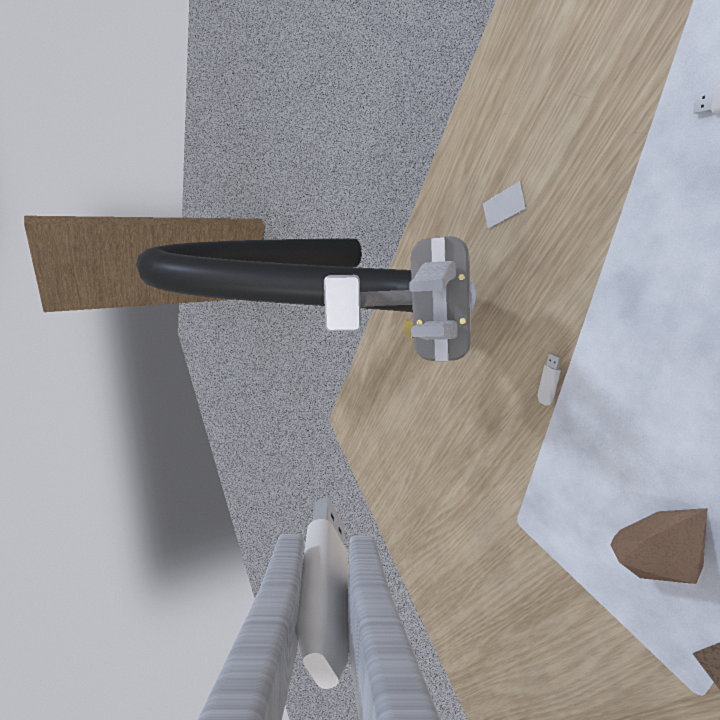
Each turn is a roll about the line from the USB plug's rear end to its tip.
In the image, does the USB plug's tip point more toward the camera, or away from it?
Away

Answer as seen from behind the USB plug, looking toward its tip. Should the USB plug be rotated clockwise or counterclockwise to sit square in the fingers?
Clockwise
